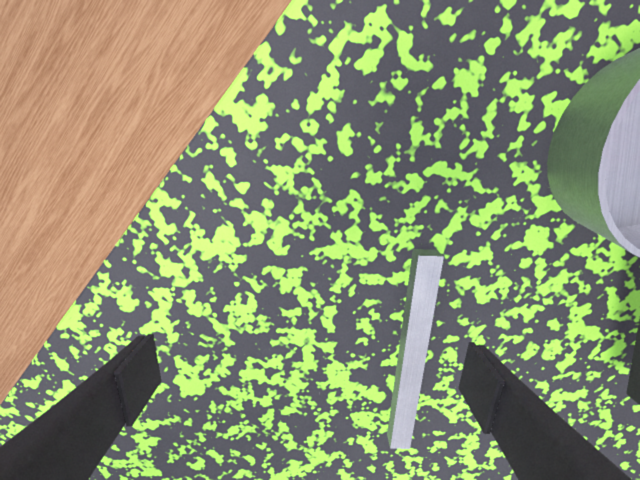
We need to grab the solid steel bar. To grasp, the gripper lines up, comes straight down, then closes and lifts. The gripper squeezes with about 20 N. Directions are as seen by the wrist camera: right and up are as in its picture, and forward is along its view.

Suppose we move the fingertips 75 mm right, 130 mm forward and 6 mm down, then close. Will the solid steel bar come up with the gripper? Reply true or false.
true

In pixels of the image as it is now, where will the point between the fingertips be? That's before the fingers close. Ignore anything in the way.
(420, 295)

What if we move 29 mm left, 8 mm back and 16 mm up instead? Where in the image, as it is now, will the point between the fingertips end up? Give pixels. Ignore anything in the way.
(199, 311)

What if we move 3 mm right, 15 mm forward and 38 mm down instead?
(321, 455)
